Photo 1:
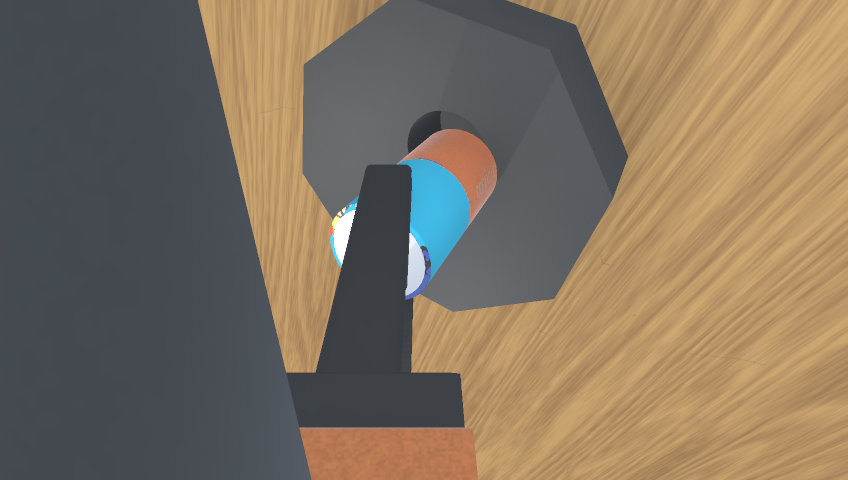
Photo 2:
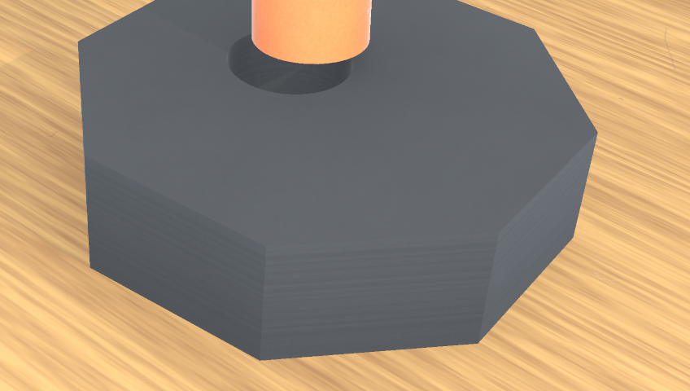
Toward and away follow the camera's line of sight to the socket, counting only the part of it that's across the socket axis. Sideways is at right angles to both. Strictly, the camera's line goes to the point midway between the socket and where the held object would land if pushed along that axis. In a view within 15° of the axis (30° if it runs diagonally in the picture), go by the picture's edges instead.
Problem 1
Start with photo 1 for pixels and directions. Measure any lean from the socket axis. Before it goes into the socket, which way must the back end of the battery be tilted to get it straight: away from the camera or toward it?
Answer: The back end must be tilted 5° away from the camera.
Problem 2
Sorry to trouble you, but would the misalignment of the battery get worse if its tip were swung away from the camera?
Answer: Yes
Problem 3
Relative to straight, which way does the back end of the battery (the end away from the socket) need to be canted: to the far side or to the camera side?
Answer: Far side
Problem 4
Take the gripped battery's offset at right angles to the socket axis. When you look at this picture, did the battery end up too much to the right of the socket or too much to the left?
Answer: right
